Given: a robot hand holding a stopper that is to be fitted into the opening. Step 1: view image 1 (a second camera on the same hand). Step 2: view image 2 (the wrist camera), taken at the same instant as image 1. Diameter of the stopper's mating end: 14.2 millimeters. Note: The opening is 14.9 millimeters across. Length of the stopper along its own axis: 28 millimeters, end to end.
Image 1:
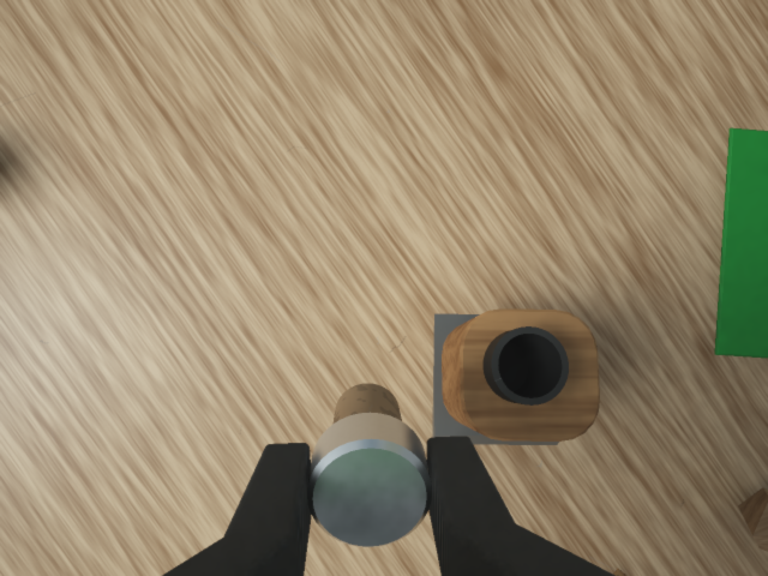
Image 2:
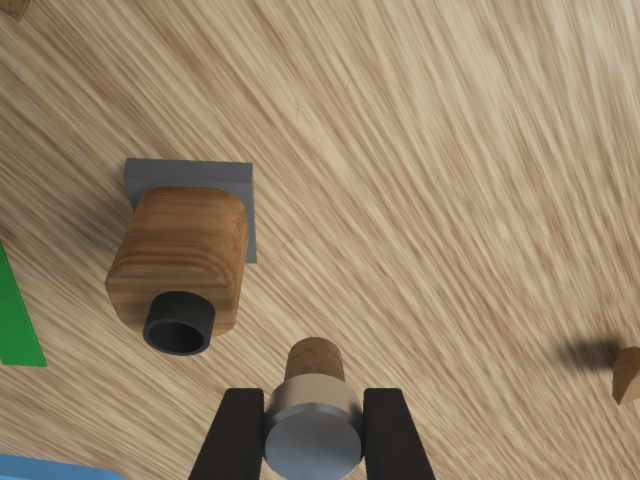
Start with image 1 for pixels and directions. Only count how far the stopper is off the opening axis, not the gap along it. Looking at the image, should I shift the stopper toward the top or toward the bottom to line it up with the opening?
Shift it toward the top of the image.
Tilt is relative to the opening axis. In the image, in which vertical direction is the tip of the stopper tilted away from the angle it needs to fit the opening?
Up
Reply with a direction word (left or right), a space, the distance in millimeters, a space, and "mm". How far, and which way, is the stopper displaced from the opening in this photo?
left 37.7 mm
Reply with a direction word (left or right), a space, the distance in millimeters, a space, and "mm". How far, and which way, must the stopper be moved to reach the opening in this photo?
right 37.7 mm
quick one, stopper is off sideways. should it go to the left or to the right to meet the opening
to the right
